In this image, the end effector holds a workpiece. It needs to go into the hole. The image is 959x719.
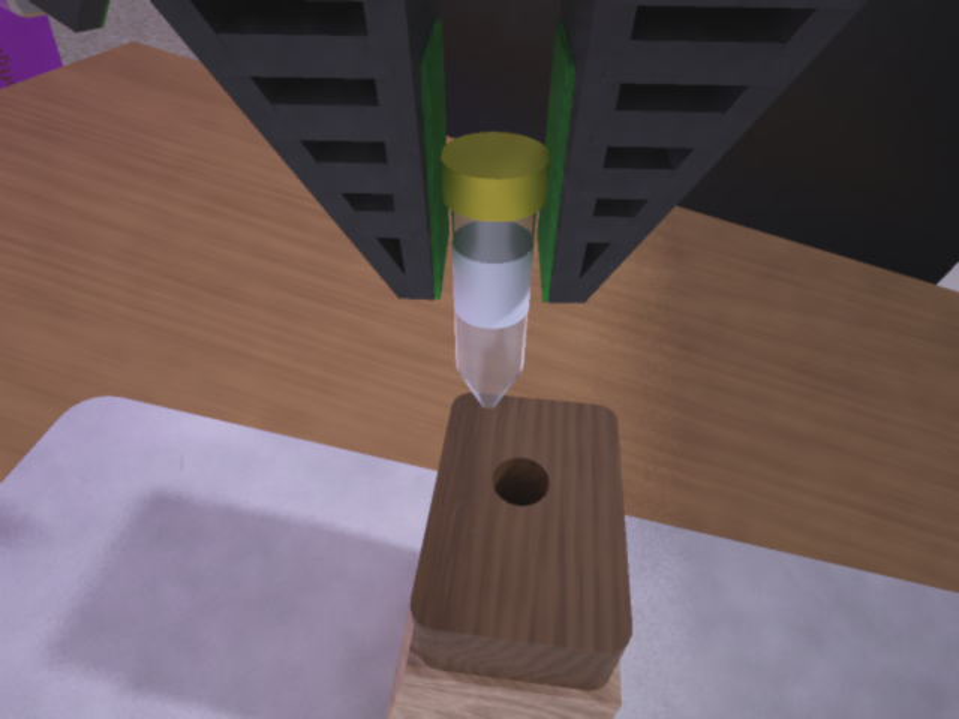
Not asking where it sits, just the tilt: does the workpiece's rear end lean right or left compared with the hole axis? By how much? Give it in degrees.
0.0°
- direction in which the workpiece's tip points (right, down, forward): [-0.01, 0.72, 0.69]
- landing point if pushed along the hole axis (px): (486, 481)
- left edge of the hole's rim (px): (492, 478)
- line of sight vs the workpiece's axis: 41.5°
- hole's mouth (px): (520, 480)
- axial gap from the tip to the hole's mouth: 26.5 mm
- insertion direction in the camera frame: [-0.01, 0.72, 0.69]
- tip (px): (488, 402)
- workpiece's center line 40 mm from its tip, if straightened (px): (493, 213)
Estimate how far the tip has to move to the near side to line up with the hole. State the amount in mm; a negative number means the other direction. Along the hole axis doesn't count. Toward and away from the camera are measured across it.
-0.8
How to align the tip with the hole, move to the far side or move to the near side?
far side
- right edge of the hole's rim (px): (549, 483)
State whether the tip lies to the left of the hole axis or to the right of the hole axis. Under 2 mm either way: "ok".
left
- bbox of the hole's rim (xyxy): [492, 457, 549, 506]
